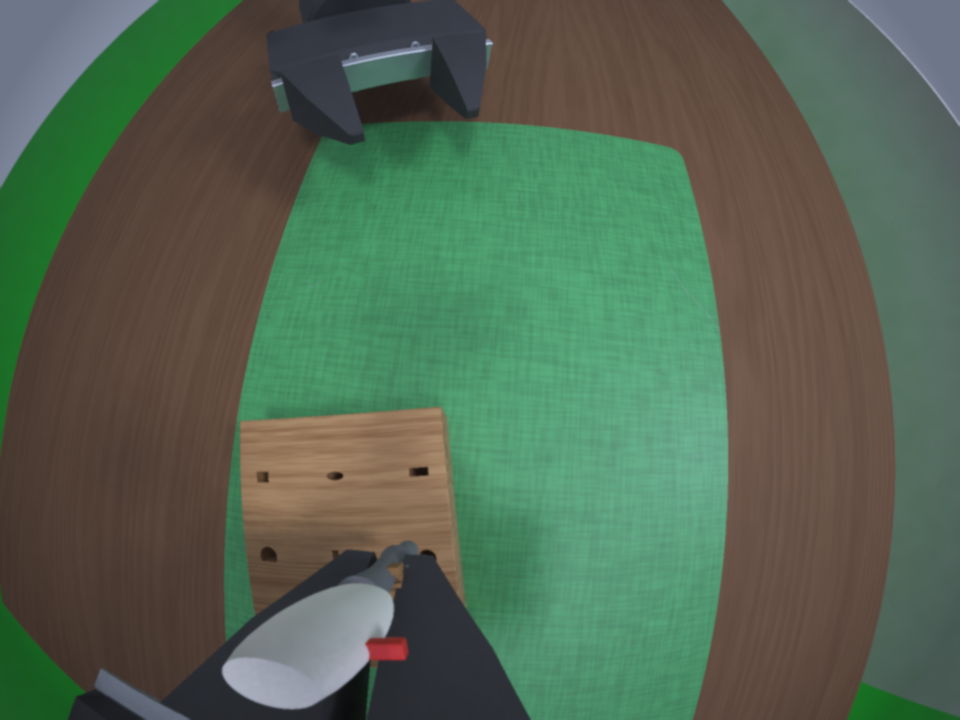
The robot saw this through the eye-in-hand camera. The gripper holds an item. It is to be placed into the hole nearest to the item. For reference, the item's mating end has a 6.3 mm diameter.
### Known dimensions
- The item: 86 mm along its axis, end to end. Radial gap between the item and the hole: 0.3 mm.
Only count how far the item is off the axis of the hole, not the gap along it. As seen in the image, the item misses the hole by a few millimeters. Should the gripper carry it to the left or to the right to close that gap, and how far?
To the right, 2.6 mm
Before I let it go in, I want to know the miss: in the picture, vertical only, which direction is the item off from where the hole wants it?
Up
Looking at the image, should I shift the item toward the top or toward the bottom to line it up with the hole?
Shift it toward the bottom of the image.
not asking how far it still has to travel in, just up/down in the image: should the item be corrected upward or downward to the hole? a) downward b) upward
a
